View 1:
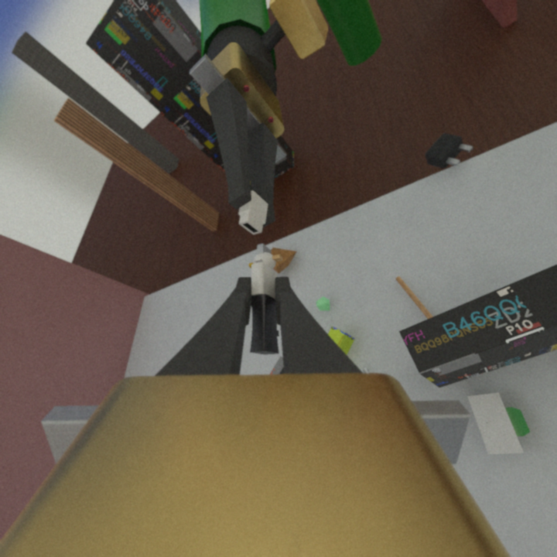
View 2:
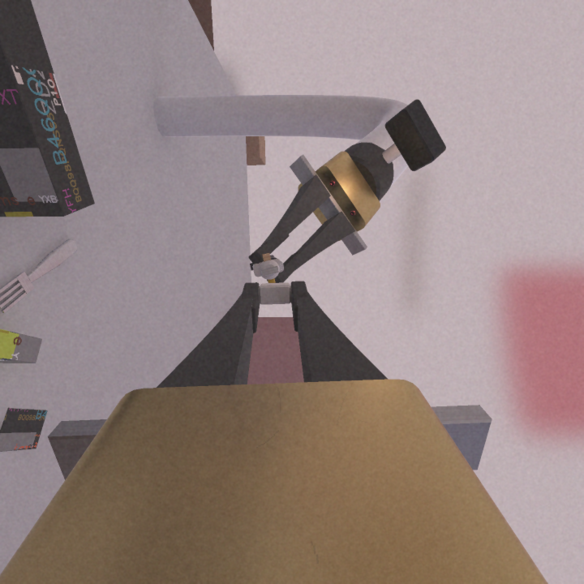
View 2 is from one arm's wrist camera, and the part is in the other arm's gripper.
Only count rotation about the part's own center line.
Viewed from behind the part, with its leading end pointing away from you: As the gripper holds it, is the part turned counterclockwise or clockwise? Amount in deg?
27° counterclockwise
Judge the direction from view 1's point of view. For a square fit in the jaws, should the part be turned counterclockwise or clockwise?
Clockwise
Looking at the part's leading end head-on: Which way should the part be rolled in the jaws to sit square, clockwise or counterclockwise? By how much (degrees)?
27° counterclockwise
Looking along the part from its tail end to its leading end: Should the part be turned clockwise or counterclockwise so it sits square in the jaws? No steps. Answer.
Clockwise
